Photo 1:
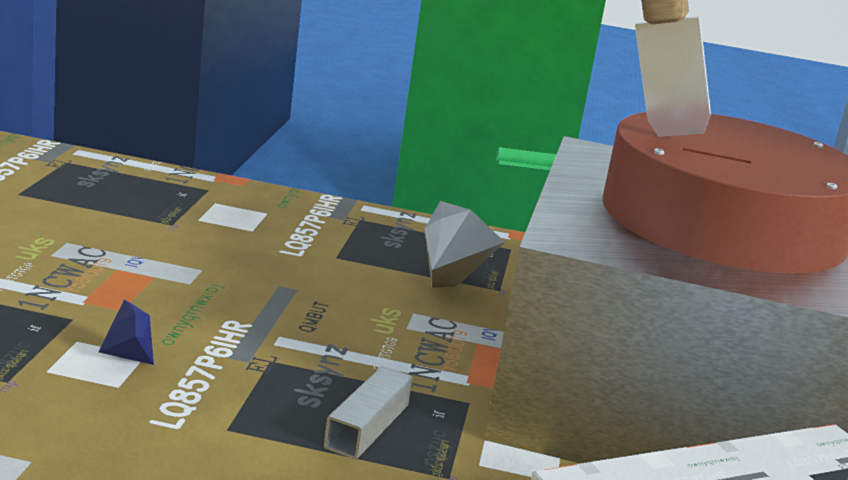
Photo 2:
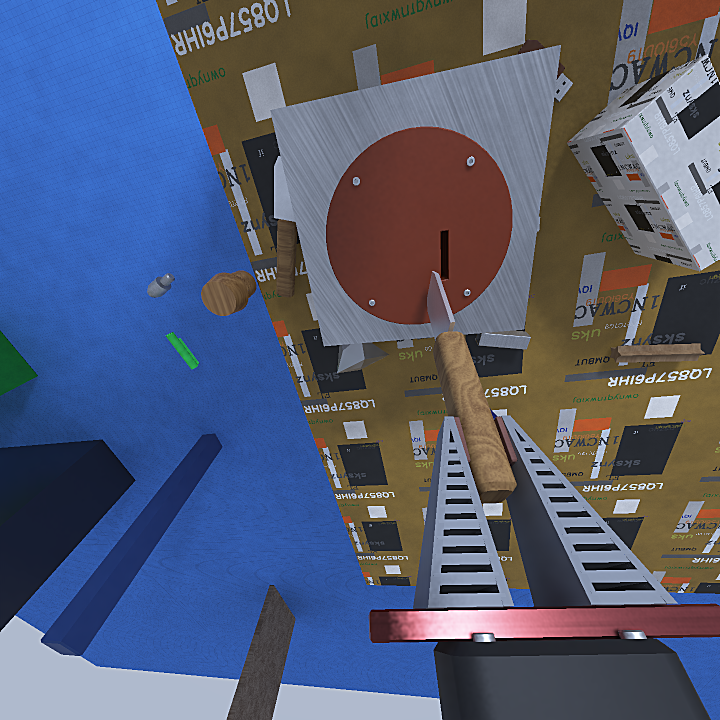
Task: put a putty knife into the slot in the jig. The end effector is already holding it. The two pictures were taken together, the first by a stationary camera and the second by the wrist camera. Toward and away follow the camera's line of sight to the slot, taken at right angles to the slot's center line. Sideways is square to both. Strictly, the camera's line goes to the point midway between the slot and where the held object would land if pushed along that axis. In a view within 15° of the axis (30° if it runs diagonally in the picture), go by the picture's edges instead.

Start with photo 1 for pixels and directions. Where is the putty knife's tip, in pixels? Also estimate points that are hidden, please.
(681, 134)

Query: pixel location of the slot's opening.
(716, 155)

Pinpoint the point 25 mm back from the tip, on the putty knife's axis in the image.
(674, 78)

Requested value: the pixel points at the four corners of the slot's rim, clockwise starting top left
(682, 147), (750, 160), (750, 163), (682, 149)

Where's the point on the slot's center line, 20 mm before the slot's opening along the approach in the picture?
(727, 109)

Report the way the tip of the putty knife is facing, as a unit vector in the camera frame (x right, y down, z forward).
[0.20, 0.91, 0.37]

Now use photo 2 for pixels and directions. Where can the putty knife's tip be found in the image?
(430, 285)

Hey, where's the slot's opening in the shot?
(444, 256)

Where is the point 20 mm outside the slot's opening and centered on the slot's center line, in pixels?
(449, 263)

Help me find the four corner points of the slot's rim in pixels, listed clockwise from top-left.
(440, 231), (448, 230), (448, 279), (441, 280)

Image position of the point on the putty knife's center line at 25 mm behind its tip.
(438, 310)

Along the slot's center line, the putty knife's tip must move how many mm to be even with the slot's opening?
3 mm

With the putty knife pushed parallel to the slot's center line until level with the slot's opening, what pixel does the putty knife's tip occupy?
(429, 283)

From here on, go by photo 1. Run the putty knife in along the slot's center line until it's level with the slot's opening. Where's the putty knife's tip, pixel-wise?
(679, 141)

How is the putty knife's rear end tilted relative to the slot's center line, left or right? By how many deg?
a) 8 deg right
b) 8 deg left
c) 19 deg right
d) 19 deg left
d

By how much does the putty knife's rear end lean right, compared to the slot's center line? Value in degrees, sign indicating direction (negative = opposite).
-19

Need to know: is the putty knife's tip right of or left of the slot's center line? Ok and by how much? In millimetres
16 mm left

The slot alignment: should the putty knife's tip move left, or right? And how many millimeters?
16 mm right

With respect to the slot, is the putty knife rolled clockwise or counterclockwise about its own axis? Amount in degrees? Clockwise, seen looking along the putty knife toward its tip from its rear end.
9 deg clockwise

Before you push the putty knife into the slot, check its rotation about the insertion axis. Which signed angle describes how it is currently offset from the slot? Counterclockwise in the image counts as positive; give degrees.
-9°

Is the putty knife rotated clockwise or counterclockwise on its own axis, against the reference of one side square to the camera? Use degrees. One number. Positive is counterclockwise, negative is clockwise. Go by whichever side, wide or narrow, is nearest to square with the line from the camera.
-12

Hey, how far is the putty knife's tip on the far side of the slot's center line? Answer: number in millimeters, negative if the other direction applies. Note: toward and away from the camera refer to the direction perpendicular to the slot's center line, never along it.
8
